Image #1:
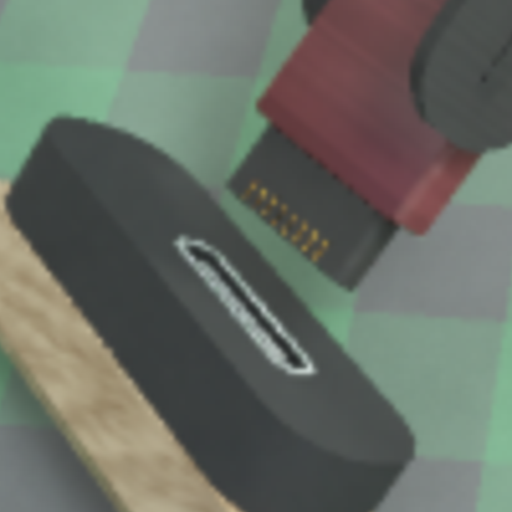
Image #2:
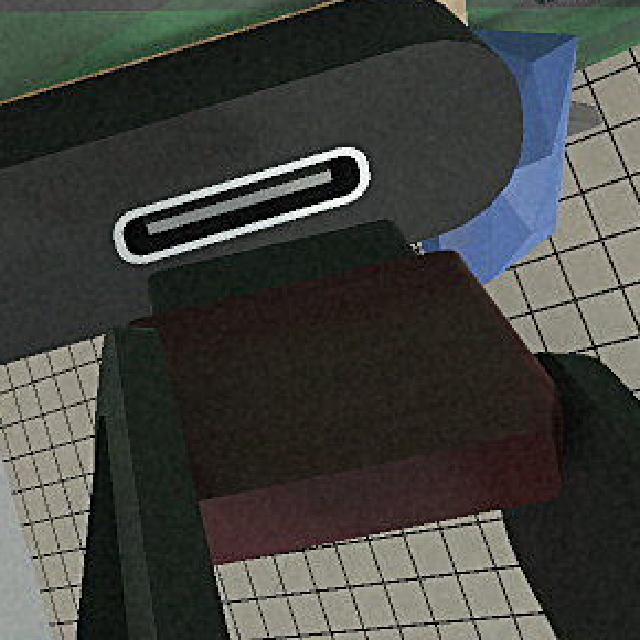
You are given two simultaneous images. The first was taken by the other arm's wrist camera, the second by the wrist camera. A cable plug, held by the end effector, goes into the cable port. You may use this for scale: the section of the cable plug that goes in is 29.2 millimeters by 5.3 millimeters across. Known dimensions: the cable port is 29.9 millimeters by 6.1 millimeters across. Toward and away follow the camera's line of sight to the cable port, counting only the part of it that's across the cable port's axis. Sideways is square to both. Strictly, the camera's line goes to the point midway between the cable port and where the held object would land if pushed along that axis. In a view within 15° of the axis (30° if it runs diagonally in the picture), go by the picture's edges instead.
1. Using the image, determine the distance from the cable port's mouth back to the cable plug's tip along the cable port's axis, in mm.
12
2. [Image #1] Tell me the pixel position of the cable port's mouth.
(244, 305)
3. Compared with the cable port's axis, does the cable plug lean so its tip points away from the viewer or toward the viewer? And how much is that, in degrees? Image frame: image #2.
13 deg away
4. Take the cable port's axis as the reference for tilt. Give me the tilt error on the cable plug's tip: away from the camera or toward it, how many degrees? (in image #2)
Away from the camera, 13°
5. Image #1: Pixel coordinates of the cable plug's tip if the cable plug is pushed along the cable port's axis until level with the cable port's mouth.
(244, 304)
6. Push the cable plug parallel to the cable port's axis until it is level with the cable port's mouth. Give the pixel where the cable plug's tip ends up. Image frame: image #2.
(239, 205)
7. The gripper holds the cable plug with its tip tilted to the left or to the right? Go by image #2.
The tip is tilted to the right.
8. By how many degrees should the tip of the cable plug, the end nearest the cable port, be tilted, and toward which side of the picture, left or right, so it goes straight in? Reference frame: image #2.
3° to the left
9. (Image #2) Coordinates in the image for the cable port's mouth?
(241, 206)
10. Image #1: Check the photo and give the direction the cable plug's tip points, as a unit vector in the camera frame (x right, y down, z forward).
[-0.60, 0.80, 0.08]
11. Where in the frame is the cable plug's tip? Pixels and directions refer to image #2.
(272, 264)
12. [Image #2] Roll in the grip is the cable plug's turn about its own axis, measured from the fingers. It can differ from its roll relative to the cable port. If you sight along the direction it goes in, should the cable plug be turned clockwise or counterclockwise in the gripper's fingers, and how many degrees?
Clockwise, 18 degrees
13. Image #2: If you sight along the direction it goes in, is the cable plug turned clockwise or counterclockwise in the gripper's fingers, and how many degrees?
Counterclockwise, 18 degrees
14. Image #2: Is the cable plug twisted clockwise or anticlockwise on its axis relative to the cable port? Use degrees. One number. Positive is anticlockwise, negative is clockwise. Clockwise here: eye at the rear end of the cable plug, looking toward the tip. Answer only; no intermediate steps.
0
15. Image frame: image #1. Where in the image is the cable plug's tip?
(287, 237)
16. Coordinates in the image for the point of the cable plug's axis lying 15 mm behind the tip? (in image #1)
(347, 154)
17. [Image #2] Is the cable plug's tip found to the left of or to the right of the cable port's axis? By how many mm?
0 mm
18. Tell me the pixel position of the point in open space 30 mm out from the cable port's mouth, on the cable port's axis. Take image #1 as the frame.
(349, 141)
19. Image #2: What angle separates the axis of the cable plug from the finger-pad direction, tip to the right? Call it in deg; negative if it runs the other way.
0
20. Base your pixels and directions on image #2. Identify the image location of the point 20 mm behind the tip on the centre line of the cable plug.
(309, 353)
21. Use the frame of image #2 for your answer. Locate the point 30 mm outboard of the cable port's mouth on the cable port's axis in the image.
(330, 365)
